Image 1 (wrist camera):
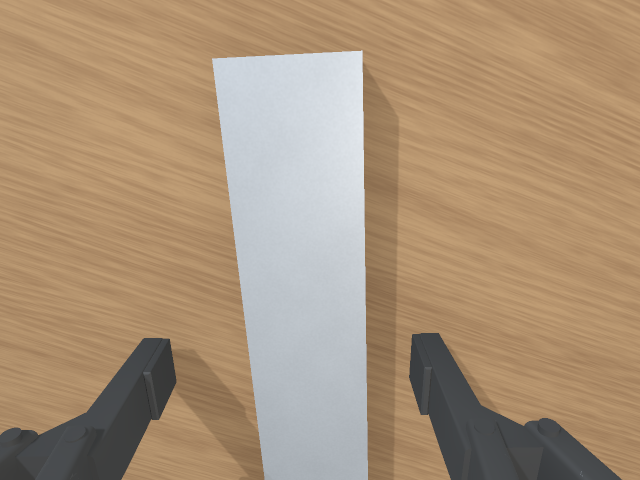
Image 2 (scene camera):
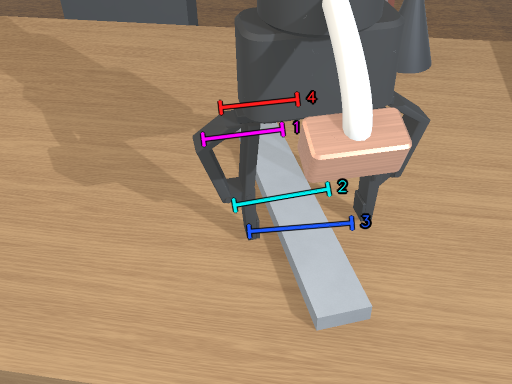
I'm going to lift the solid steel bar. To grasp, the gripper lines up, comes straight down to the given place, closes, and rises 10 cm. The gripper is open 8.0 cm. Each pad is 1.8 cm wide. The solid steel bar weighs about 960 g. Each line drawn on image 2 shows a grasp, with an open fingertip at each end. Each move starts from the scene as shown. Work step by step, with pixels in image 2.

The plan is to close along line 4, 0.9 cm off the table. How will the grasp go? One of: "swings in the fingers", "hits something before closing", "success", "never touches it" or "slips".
Open fingertips: [220, 107] and [297, 99]
Way in: clear.
Between the pads: nothing. They close 0.9 cm to the side of it.
Answer: never touches it

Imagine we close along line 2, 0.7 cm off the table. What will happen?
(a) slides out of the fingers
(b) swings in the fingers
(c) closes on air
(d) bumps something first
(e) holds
Open fingertips: [234, 205] and [328, 189]
Way in: clear.
The fingers overlap it by 0.6 cm from their tips.
Width at the pads: 3.7 cm
Once gripped, the pads press on it head-on.
Weight: about 960 g
Center of mass: [287, 195], 0.1 cm horizontally from the middle of where it's gripped
The pads can hold that.
Answer: e
